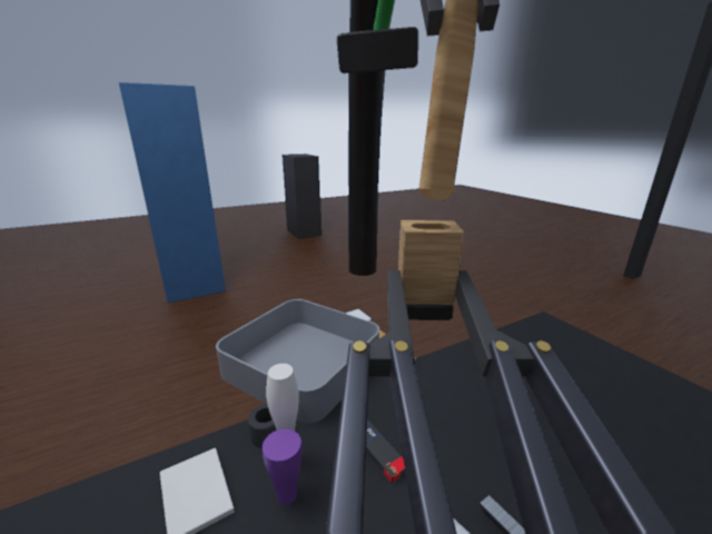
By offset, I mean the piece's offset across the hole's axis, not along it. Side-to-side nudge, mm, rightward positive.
-0.8 mm
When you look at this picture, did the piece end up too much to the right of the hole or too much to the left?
right
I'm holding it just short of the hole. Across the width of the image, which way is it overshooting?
To the right.
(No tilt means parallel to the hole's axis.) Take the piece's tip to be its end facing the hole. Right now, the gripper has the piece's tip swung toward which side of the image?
Left
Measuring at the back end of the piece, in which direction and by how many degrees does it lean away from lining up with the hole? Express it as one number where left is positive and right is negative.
-3°
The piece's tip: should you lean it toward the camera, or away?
away
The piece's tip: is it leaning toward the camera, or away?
toward
